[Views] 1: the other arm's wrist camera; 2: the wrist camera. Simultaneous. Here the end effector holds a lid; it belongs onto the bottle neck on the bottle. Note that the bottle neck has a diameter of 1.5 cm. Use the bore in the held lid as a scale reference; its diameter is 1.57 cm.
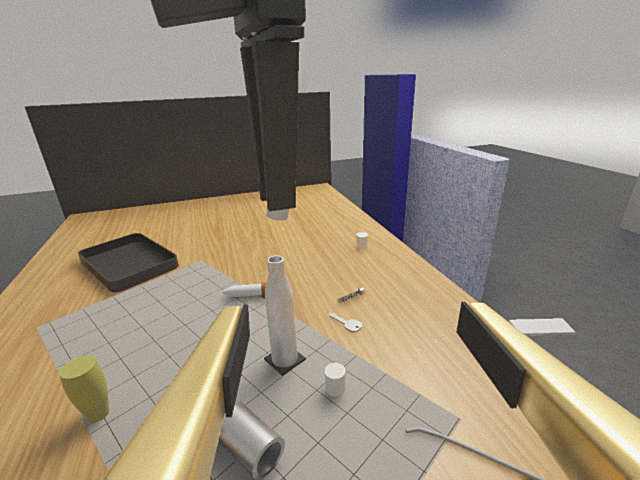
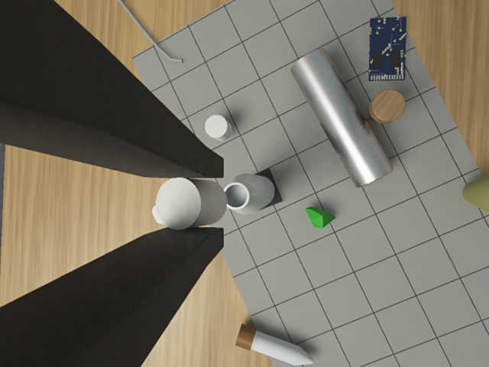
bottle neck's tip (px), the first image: (275, 259)
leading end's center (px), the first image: (277, 216)
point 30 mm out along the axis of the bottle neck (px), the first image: (272, 228)
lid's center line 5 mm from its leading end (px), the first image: (277, 211)
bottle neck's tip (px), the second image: (235, 196)
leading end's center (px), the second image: (207, 202)
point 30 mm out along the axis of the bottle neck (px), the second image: (223, 198)
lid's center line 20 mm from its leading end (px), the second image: (181, 203)
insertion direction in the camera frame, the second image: [0.15, 0.00, 0.99]
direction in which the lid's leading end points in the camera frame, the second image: [0.36, 0.04, 0.93]
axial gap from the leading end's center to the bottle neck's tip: 39.7 mm
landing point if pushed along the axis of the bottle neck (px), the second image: (226, 198)
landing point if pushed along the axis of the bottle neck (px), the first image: (280, 257)
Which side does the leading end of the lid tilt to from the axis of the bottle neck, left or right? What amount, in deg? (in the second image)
right, 13°
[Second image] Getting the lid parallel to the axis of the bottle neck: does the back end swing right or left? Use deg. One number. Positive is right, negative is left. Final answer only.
13
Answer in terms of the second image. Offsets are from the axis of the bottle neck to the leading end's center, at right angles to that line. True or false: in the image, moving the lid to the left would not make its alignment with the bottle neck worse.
False
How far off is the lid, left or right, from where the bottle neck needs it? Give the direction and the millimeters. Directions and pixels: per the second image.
5.1 mm left
